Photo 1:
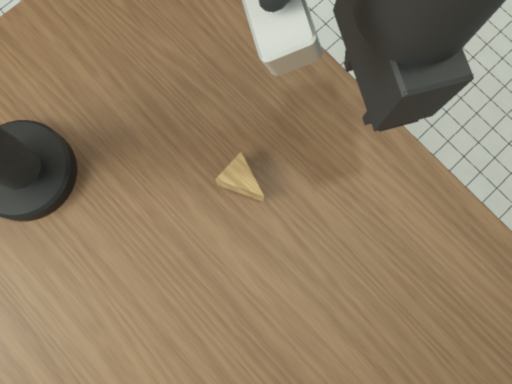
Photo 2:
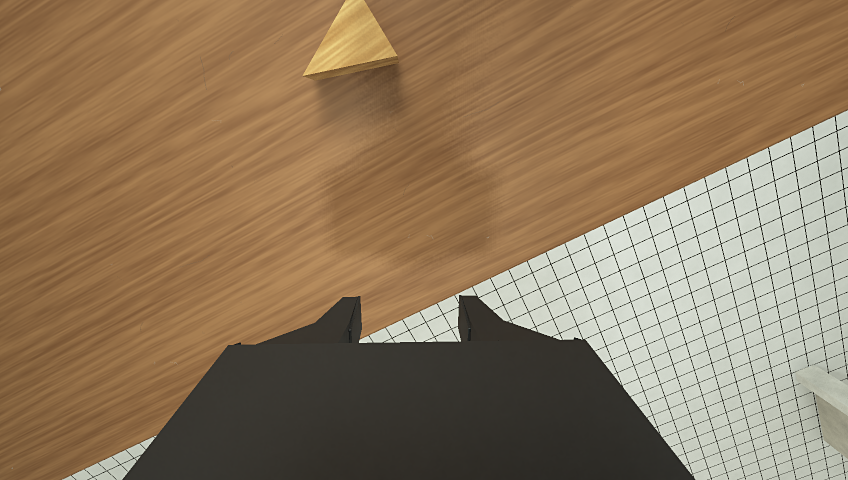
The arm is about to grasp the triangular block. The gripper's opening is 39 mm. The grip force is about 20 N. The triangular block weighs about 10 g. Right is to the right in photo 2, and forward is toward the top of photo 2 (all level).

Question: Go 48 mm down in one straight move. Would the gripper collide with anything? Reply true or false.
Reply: false
